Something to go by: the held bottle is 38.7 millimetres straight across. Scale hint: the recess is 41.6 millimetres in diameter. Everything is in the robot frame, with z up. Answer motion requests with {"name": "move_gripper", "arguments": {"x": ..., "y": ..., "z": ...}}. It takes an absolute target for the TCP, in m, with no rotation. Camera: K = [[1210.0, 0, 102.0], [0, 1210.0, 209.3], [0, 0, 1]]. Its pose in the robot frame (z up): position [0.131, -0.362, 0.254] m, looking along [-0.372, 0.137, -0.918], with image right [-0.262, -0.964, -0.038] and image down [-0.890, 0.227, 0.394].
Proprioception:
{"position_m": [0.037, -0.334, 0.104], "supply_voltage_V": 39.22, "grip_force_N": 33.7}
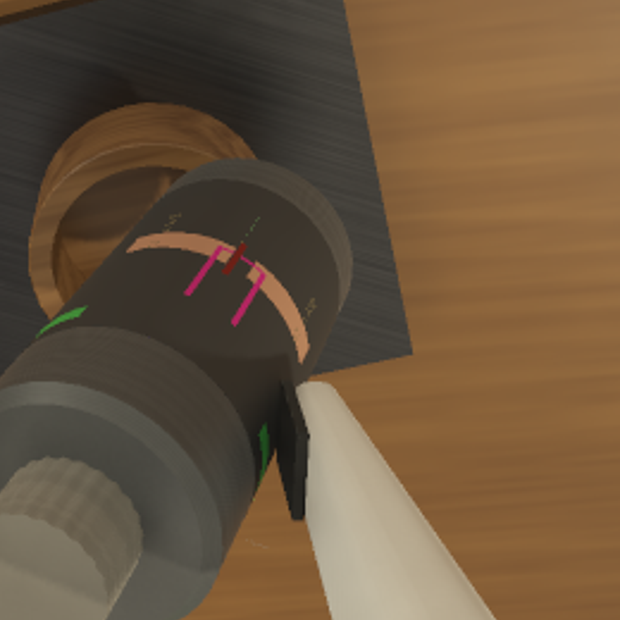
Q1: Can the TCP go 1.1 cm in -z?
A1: {"name": "move_gripper", "arguments": {"x": 0.037, "y": -0.334, "z": 0.093}}

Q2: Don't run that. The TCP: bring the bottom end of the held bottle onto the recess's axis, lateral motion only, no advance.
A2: {"name": "move_gripper", "arguments": {"x": 0.033, "y": -0.314, "z": 0.104}}
